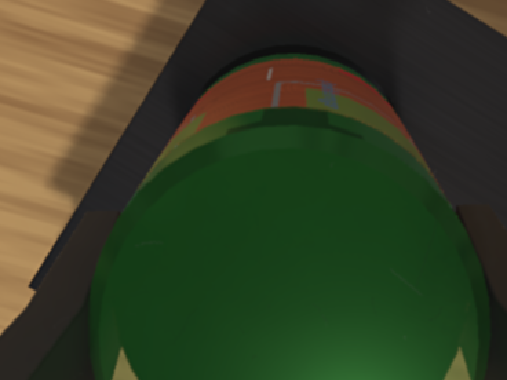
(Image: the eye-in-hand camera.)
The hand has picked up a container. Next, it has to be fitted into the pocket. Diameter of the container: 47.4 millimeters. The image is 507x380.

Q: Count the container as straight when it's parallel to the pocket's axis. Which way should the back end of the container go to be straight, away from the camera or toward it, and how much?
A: Away from the camera, 2 degrees.
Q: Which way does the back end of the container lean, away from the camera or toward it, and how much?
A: Toward the camera, 2 degrees.
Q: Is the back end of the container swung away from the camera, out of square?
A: No
